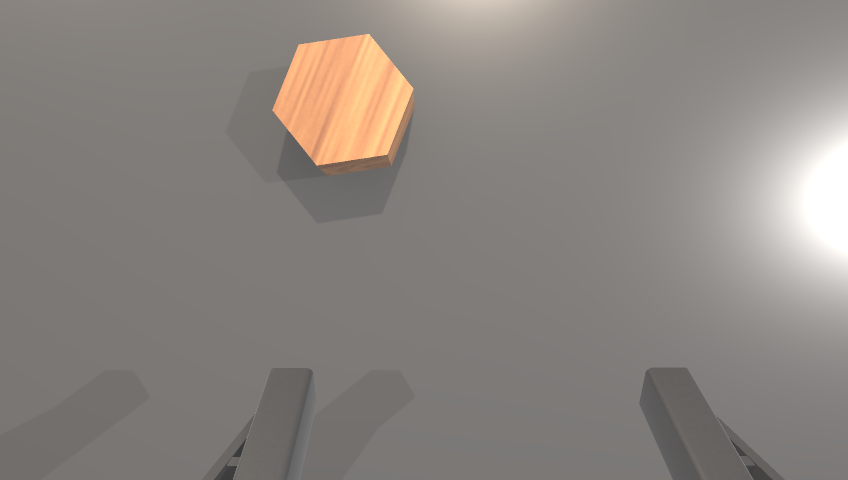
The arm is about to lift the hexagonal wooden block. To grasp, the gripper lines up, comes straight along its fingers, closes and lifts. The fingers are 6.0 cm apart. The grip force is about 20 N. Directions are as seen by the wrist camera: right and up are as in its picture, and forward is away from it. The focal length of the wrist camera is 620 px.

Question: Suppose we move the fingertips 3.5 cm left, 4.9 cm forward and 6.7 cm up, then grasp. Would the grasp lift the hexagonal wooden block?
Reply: Yes.

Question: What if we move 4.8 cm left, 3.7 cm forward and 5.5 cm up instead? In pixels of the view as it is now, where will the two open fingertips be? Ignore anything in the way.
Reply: (144, 124) and (390, 124)

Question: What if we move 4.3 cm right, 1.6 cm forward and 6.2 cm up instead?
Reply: (532, 71) and (819, 71)

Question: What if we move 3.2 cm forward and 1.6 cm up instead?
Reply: (339, 286) and (593, 285)
